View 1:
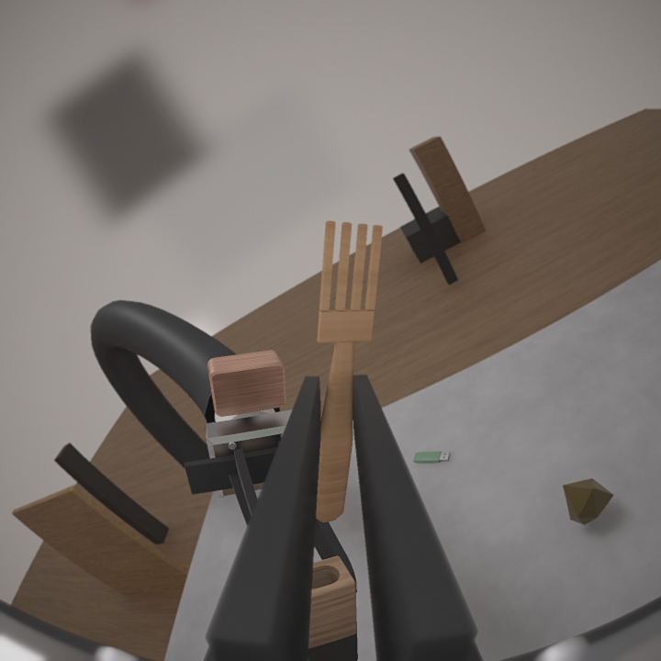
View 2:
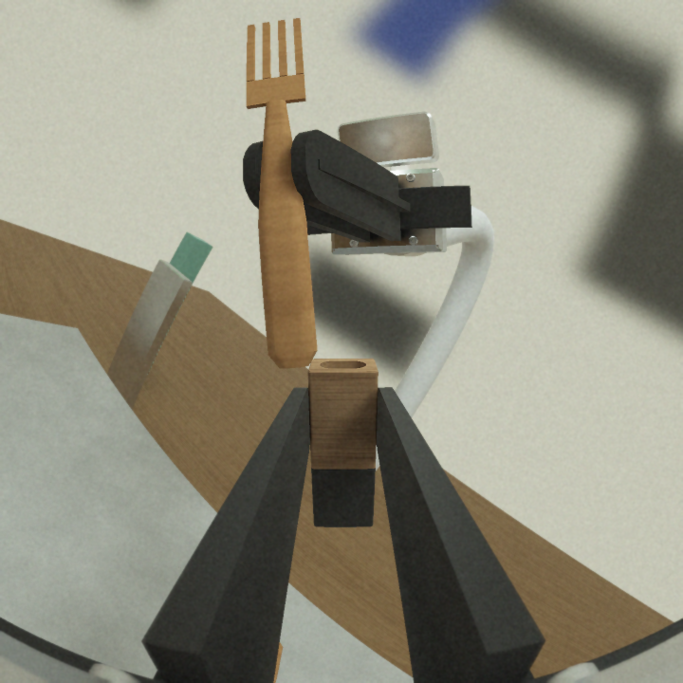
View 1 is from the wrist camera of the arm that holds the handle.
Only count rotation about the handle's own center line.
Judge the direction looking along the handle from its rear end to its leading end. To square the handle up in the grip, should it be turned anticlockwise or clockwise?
Clockwise
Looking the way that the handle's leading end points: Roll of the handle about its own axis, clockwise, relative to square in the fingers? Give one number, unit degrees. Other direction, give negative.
-21
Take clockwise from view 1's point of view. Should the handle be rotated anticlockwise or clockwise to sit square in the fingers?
Clockwise
